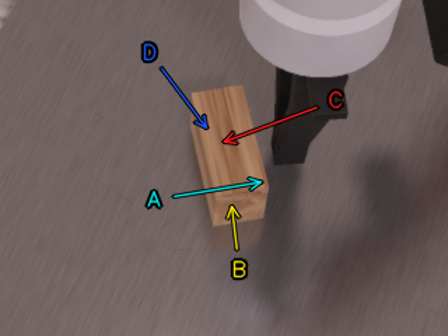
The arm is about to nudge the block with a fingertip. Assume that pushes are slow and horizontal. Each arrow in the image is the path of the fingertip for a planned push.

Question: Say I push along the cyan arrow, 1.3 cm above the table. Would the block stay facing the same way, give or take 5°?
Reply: No.
